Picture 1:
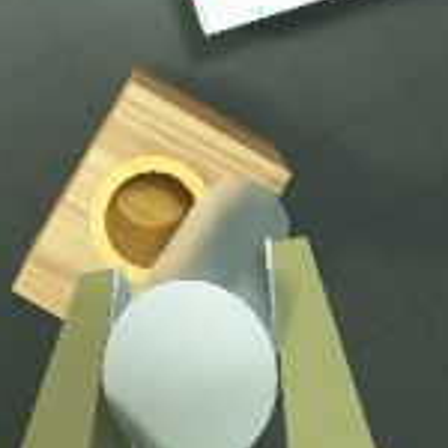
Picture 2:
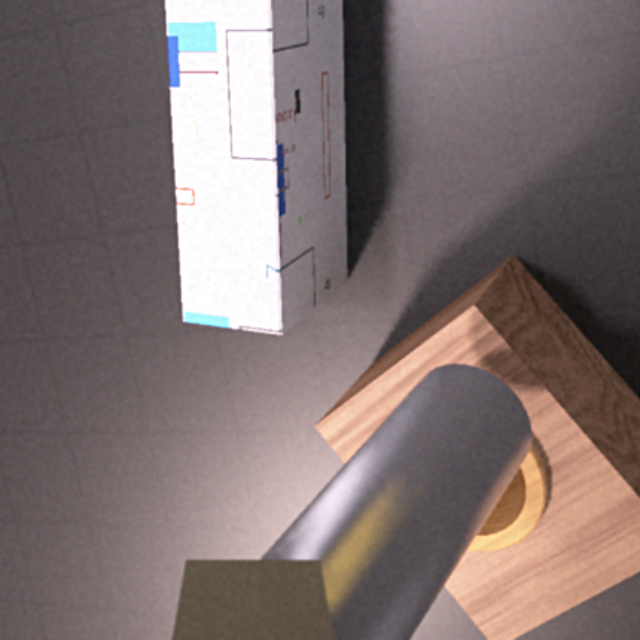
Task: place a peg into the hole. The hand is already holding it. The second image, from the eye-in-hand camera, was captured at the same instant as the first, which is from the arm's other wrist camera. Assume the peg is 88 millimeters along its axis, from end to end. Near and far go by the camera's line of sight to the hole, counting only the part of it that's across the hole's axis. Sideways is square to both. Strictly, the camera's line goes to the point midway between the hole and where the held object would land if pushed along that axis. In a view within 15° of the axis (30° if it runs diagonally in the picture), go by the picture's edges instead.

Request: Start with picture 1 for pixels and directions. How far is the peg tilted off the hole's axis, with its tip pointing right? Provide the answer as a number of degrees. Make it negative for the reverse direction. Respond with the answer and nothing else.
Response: 8

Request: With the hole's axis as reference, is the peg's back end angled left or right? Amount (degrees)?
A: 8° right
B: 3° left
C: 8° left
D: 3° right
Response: C

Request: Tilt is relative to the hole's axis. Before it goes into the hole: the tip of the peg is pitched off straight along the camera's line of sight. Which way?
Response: Away from the lens

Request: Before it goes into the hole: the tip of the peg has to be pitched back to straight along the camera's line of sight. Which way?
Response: Toward the lens

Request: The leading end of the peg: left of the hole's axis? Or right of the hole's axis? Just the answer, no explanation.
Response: right

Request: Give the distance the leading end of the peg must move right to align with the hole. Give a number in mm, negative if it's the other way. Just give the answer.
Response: -20.2
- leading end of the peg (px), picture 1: (239, 227)
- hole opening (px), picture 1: (152, 219)
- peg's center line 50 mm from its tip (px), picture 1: (217, 289)
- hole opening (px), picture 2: (466, 481)
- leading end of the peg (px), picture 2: (470, 420)
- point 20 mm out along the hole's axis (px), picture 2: (438, 533)
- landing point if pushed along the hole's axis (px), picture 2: (488, 390)
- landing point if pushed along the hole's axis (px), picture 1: (234, 210)

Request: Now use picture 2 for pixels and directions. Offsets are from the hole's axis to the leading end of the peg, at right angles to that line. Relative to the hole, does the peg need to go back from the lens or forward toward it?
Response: Back from the lens, 19.6 mm.

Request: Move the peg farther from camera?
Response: Yes
